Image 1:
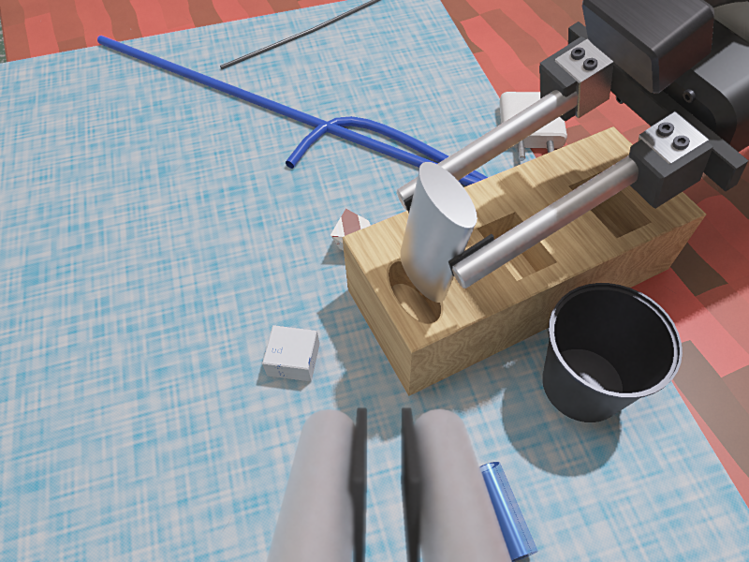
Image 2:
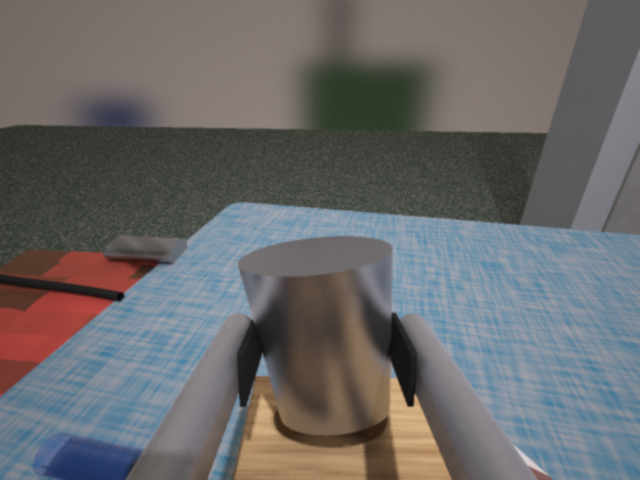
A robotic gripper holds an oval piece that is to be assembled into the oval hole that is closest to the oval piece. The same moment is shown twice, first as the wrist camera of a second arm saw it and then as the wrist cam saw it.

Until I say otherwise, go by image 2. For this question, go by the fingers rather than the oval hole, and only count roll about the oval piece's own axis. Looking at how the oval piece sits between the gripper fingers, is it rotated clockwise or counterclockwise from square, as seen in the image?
Counterclockwise
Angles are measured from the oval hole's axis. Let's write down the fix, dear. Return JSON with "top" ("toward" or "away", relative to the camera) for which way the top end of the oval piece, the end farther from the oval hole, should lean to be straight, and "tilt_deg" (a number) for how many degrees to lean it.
{"top": "away", "tilt_deg": 4}
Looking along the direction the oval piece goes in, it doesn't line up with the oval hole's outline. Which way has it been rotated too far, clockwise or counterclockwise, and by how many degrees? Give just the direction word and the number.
counterclockwise 3
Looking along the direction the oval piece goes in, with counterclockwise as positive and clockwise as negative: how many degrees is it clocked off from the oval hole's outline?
3°
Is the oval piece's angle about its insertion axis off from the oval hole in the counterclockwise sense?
Yes.
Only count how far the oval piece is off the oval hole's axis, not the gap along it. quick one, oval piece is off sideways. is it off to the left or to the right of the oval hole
to the right
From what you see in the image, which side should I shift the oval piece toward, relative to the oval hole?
The left
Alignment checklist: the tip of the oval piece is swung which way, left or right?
right
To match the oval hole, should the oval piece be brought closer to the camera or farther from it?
Farther
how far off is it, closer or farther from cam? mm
closer, 4.6 mm
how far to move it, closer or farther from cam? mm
farther, 4.6 mm
